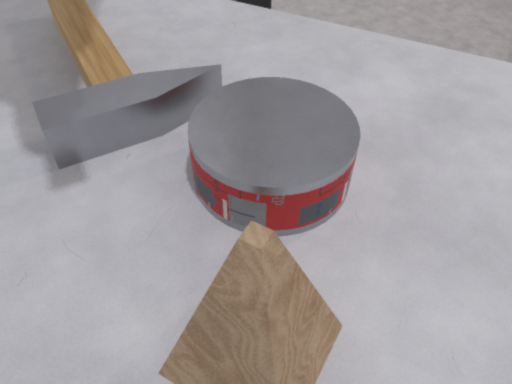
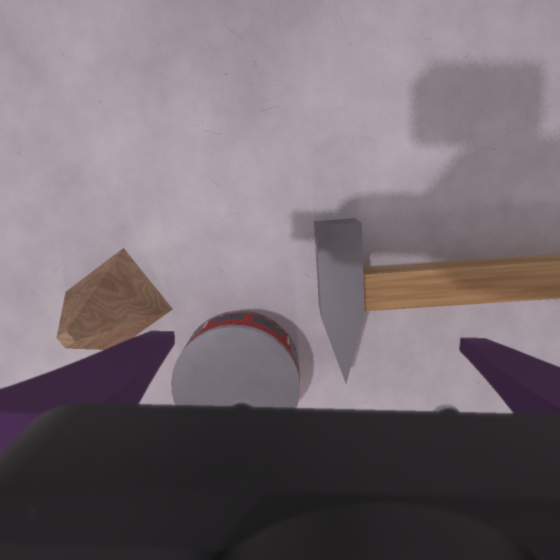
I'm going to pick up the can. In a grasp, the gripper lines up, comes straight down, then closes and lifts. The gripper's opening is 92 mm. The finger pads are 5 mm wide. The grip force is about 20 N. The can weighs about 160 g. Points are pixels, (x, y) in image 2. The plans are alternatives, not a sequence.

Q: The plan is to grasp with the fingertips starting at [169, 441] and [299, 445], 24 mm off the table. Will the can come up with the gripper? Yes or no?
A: No

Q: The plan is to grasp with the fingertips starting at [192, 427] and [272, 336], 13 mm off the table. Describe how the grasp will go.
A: A finger hits the can on the way in.

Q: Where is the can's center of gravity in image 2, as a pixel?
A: [238, 376]

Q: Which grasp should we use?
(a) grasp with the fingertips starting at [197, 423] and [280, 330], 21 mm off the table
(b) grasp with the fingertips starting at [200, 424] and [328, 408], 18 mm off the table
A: (a)

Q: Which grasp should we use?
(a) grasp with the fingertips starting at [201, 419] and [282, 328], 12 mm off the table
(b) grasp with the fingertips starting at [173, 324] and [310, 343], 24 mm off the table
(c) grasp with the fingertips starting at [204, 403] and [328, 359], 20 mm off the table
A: (a)

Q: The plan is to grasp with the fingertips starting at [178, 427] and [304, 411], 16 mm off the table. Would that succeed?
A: No.
